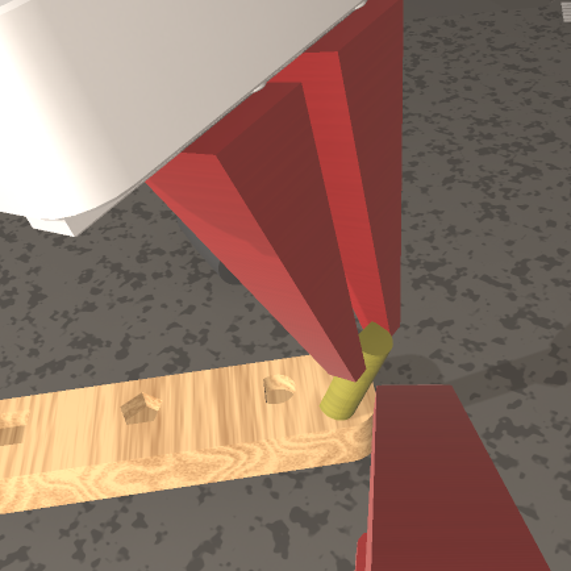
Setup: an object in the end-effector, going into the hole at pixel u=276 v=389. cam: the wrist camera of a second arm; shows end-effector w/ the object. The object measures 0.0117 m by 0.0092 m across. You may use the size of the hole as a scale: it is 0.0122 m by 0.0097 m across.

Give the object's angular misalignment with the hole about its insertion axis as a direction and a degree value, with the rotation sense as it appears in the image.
clockwise 43 deg
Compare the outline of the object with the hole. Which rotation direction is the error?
Clockwise
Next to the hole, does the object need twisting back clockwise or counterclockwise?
counterclockwise
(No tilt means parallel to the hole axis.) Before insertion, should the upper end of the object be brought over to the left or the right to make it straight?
left
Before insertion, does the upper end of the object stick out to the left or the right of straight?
right
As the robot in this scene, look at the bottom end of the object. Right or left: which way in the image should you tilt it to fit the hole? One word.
right
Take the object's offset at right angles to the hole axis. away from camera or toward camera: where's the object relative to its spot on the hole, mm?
toward camera, 10.9 mm
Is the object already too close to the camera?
Yes
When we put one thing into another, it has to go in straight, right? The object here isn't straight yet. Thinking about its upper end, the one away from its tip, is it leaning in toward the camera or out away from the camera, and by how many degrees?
In toward the camera, 8 degrees.
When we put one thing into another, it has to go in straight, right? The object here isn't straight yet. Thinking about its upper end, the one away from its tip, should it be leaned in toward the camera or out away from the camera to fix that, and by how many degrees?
Out away from the camera, 8 degrees.
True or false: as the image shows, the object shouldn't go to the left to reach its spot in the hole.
False
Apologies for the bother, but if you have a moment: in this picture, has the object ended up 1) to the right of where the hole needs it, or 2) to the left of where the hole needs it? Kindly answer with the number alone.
1
